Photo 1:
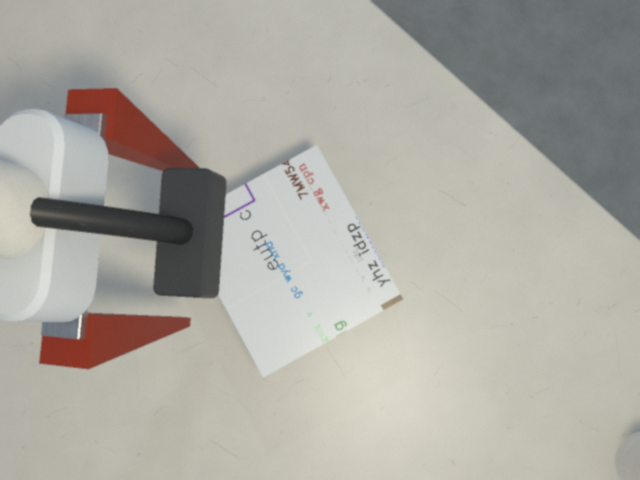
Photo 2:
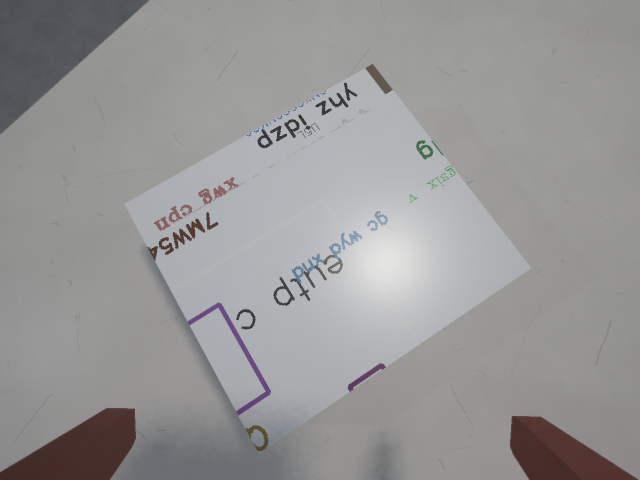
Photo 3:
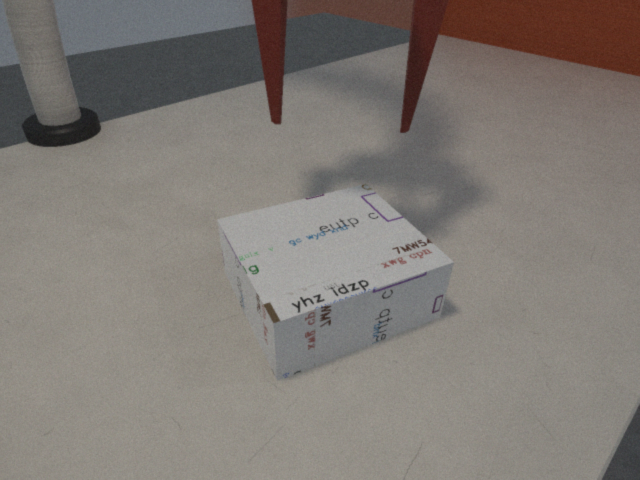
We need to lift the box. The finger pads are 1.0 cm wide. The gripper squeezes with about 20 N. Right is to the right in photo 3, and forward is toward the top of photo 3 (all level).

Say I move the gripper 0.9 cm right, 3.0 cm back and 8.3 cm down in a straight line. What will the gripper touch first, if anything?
The box
